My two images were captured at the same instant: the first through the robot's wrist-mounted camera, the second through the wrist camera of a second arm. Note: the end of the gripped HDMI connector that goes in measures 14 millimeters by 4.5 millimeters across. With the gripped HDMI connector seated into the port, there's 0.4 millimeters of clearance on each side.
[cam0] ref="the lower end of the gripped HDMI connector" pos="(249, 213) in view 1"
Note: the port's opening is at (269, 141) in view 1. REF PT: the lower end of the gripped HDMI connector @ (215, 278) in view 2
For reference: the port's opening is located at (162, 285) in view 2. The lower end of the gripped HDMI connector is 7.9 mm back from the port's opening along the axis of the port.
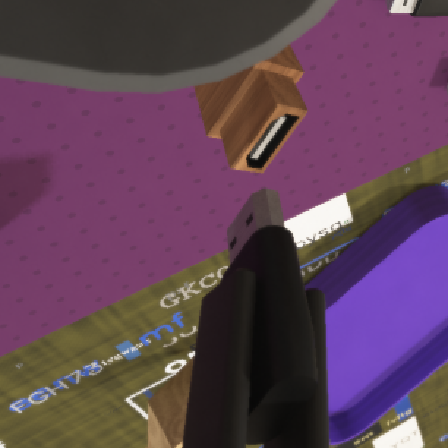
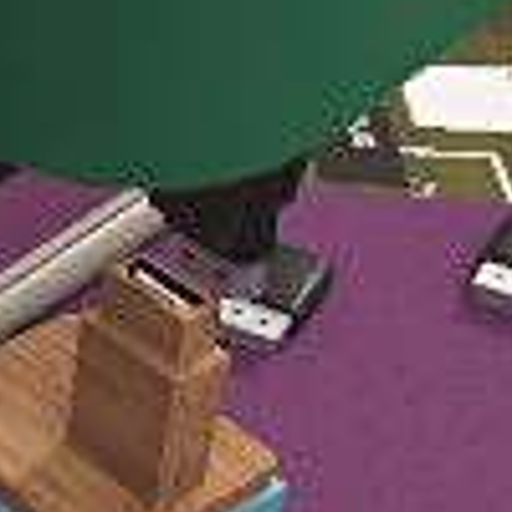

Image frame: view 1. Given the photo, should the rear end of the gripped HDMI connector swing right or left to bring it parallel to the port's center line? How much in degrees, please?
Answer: Right, 7°
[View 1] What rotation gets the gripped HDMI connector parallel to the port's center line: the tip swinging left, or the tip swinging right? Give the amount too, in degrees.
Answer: Left, 7°
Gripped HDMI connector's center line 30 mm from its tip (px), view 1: (275, 404)
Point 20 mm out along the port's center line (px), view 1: (305, 236)
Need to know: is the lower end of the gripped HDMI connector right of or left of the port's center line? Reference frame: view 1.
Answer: Left
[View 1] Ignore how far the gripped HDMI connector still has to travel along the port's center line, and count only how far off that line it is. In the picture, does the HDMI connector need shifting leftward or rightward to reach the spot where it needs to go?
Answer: It needs shifting rightward.
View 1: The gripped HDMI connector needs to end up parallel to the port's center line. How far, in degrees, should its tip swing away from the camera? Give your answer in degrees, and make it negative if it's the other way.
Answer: -7
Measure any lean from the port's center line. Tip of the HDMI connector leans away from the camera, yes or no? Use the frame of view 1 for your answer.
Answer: Yes
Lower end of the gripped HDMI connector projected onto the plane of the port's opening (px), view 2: (207, 320)
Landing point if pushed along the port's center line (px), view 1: (238, 178)
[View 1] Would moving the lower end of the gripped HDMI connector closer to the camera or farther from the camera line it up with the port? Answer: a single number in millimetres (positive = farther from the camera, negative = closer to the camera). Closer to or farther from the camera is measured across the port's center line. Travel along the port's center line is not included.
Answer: -6.8
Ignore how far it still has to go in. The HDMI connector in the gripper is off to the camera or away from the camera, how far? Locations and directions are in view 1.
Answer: Away from the camera, 6.8 mm.
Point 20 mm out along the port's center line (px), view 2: (180, 176)
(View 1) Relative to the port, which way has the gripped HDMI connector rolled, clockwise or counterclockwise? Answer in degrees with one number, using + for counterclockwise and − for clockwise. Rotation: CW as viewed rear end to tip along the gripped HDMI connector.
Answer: +2
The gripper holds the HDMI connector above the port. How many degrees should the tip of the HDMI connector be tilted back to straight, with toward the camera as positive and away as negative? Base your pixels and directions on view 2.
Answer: +8°
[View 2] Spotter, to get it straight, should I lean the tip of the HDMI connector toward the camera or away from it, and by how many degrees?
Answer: Toward the camera, 8°
